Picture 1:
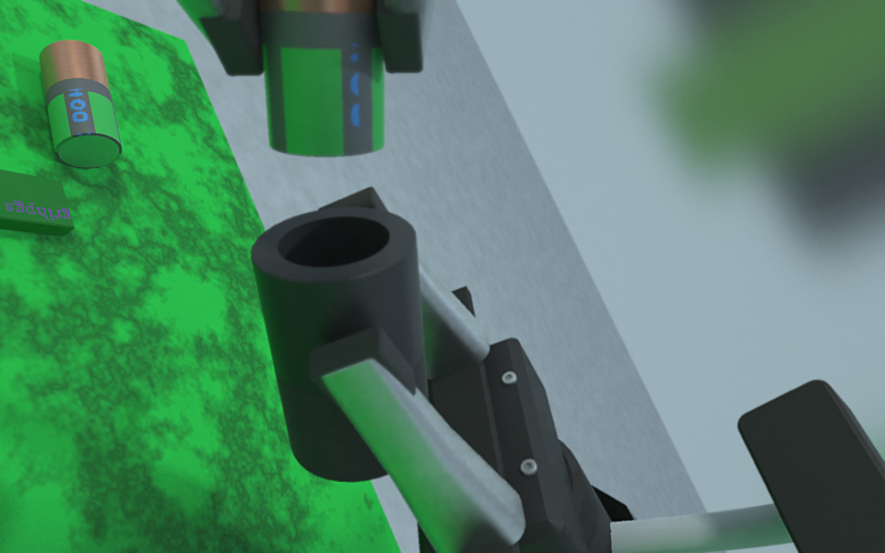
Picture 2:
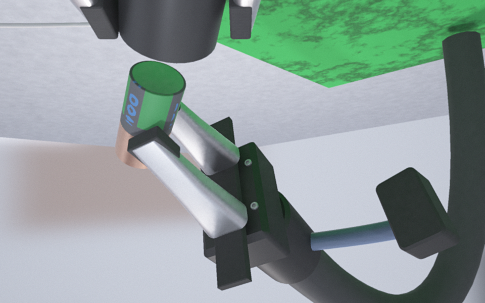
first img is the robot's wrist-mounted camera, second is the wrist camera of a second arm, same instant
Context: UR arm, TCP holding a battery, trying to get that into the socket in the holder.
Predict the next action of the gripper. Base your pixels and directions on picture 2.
Swing the battery's tail end 7 degrees right and 4 degrees away from the camera, pivoting on its leading end. Move the battery 2 mm right and 1 mm away from the camera. Then guide it straight in.
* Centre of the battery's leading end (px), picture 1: (327, 145)
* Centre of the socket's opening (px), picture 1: (334, 240)
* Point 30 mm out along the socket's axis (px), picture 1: (317, 118)
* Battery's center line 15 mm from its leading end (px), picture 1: (325, 77)
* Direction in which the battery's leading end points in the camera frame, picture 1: [-0.03, 0.92, 0.38]
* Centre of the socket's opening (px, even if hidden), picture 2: (169, 33)
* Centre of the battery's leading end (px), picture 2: (158, 77)
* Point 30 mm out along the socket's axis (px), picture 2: (163, 88)
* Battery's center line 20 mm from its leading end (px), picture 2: (150, 109)
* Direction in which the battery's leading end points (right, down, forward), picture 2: [0.35, -0.67, -0.65]
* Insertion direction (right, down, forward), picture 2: [0.24, -0.63, -0.74]
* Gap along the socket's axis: 23 mm
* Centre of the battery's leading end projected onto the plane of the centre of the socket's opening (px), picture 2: (162, 33)
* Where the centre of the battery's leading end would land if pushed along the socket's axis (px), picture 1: (339, 235)
